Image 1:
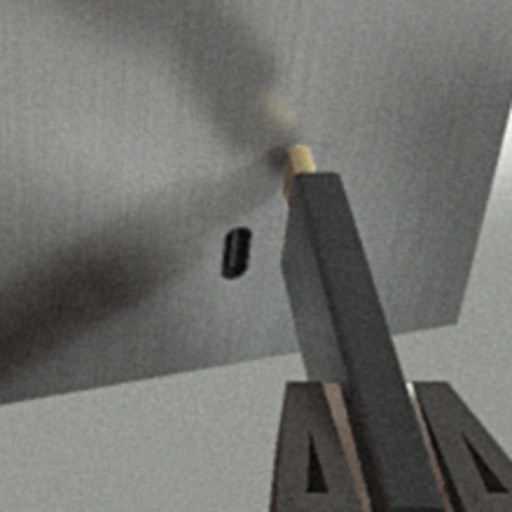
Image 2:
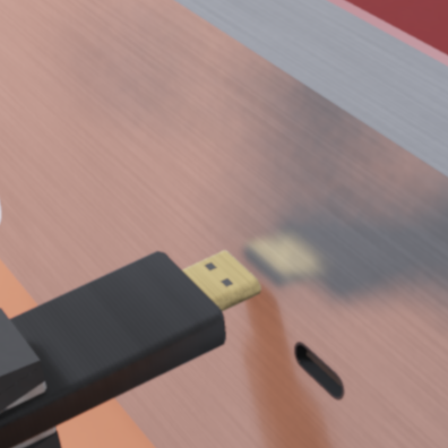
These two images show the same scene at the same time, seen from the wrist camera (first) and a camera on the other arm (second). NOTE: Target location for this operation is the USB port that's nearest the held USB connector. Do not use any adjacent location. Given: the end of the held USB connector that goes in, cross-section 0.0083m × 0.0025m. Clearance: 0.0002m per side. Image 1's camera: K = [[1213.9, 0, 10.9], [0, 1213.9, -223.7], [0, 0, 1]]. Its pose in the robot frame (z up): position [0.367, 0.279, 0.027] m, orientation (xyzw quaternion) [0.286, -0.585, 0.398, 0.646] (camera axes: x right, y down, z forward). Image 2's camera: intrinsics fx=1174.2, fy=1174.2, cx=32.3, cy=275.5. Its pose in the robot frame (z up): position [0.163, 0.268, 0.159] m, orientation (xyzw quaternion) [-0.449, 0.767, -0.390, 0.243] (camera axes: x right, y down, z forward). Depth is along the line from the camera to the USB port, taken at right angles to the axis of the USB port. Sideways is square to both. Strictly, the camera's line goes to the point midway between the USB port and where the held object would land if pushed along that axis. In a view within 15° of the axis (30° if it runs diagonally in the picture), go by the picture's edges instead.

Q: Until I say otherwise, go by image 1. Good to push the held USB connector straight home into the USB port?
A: No. Tilt the held USB connector's back end 9° right and 5° away from the camera, pivoting on its tip. Shift the held USB connector 10 mm left and 11 mm away from the camera. Then slide it straight in.
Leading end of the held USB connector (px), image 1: (296, 170)
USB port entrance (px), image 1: (236, 253)
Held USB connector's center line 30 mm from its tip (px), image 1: (362, 414)
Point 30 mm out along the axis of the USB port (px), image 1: (338, 498)
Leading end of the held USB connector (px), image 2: (242, 271)
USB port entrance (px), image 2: (318, 370)
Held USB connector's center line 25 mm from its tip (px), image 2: (61, 357)
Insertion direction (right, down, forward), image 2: [0.90, -0.27, 0.34]
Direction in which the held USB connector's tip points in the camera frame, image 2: [0.89, -0.40, 0.22]
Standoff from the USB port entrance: 1 mm
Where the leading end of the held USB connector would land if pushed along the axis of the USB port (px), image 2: (252, 268)
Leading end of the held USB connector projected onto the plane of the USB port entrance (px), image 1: (291, 161)
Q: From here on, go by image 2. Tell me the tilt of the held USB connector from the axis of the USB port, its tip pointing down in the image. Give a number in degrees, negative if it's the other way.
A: -7
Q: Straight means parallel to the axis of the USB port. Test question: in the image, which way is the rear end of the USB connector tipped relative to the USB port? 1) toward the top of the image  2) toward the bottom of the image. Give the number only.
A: 2
